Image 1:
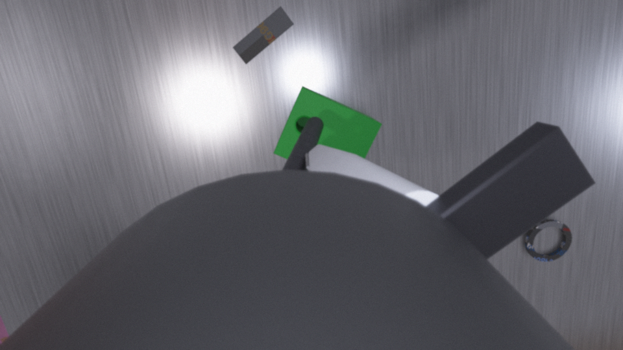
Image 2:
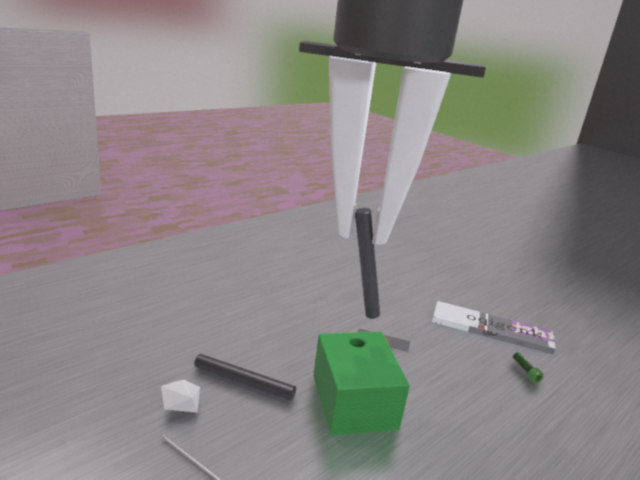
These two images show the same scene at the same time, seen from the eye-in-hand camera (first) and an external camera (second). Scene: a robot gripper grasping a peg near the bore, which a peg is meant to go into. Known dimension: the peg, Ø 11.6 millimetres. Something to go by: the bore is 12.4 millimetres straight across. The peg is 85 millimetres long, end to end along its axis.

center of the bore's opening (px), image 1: (304, 125)
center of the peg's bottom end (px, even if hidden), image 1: (315, 124)
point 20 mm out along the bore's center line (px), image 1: (304, 129)
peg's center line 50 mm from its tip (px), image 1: (302, 153)
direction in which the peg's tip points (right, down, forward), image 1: [0.14, -0.43, 0.89]
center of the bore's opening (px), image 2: (357, 341)
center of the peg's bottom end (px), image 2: (372, 315)
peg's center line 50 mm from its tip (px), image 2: (367, 255)
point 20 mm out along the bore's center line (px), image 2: (361, 320)
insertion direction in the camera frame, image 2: [-0.11, 0.90, 0.42]
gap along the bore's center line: 27.7 mm
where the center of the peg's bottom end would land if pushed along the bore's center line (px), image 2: (367, 345)
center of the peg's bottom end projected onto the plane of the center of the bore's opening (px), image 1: (314, 119)
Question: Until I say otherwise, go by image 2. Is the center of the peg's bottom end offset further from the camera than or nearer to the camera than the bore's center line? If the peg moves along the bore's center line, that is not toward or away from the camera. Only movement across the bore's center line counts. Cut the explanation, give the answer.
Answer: nearer
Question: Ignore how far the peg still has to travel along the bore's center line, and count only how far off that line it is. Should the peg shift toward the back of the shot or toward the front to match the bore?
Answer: Toward the back
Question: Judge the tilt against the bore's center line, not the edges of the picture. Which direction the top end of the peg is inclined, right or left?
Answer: It is inclined to the left.
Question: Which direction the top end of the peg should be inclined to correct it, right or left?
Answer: It should be inclined to the right.
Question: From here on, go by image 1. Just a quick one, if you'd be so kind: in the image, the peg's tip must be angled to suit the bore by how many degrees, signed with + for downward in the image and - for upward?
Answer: +10°
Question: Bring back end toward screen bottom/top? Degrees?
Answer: Toward screen top, 10°
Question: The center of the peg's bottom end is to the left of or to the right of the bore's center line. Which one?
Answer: right
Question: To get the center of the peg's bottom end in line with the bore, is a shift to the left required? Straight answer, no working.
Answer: yes
